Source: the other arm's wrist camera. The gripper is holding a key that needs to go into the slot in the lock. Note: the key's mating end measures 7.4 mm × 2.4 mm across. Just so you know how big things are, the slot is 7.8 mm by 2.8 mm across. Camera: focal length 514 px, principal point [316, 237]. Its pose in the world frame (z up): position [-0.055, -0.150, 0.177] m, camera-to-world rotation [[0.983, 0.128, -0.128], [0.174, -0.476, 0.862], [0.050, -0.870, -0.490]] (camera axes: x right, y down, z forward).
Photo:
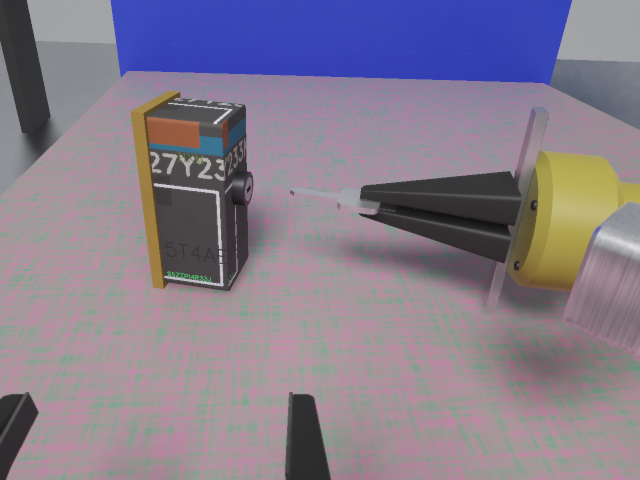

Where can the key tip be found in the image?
[290, 190]

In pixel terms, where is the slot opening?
[248, 188]

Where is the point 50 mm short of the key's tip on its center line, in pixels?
[380, 204]

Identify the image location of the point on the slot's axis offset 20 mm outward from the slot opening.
[284, 193]

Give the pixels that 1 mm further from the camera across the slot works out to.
0.5

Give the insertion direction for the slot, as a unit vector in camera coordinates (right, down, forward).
[-0.98, -0.13, 0.13]

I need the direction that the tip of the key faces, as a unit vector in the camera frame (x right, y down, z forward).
[-0.97, -0.16, 0.17]

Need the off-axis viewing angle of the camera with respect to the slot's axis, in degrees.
74.6°

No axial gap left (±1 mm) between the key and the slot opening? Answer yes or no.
no

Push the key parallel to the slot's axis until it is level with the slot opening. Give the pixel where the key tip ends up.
[251, 186]

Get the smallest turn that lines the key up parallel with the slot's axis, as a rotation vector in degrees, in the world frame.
[0, 0, 3]

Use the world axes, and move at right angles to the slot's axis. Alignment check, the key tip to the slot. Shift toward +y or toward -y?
-y

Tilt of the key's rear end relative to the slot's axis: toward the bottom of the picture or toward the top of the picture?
down

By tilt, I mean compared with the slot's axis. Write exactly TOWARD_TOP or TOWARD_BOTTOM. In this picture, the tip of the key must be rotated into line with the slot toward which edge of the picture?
TOWARD_BOTTOM

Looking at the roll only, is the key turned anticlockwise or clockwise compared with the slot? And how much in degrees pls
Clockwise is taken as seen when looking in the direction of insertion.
Unclear from this view: probably between 25.0° clockwise and 11.0° anticlockwise. A closer look or another angle would help.

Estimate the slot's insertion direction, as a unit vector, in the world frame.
[-1.00, 0.00, 0.00]

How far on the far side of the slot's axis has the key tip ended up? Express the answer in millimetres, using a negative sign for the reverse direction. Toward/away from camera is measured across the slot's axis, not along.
5.7

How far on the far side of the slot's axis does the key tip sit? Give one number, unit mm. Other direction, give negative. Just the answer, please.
5.7

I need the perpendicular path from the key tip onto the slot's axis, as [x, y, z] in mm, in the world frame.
[0.0, -5.9, 0.8]
